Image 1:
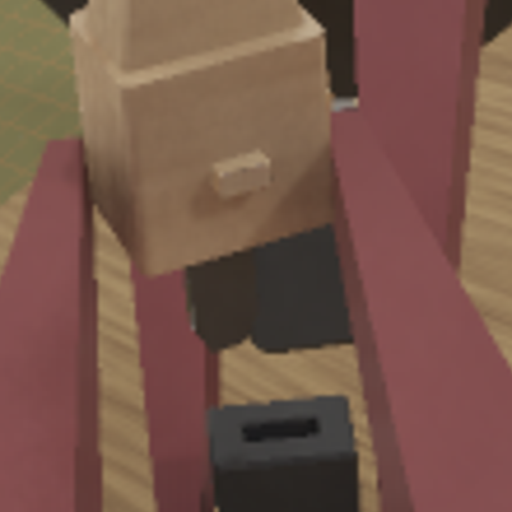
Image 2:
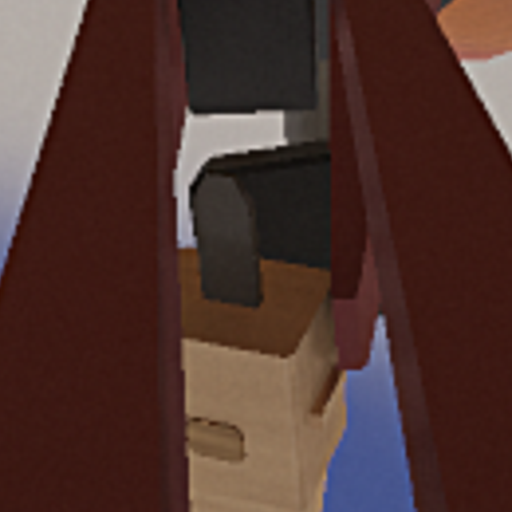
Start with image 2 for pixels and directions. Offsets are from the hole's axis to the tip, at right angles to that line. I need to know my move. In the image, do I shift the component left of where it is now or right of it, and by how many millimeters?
Right of it, 4.0 mm

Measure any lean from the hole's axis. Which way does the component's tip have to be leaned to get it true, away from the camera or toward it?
Toward

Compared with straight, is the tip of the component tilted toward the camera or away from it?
The tip is tilted 2.6° away from the camera.

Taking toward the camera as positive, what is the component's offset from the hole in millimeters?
2.7 mm
